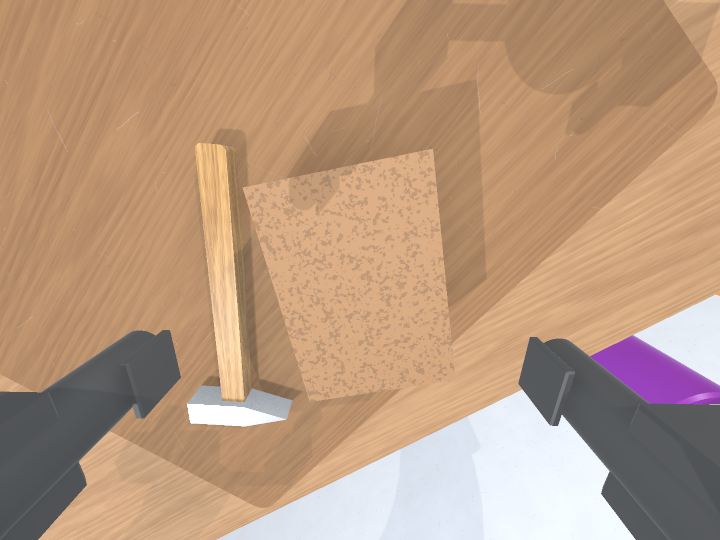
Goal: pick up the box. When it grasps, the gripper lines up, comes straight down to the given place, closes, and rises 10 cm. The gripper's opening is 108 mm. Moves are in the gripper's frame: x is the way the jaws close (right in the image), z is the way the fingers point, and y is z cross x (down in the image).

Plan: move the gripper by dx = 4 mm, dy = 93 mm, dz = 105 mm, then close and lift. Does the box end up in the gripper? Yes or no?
No

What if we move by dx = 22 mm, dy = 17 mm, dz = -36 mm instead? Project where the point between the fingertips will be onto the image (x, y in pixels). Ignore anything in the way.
[450, 534]

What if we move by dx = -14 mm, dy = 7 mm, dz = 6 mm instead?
[309, 364]

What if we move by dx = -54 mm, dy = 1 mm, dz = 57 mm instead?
[247, 286]

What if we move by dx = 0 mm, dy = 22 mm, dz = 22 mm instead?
[351, 370]

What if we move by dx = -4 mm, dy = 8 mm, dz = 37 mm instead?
[344, 321]

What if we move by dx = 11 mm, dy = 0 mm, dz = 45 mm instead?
[376, 297]

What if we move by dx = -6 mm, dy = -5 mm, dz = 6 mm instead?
[331, 333]

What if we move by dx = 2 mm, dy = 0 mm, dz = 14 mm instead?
[355, 334]
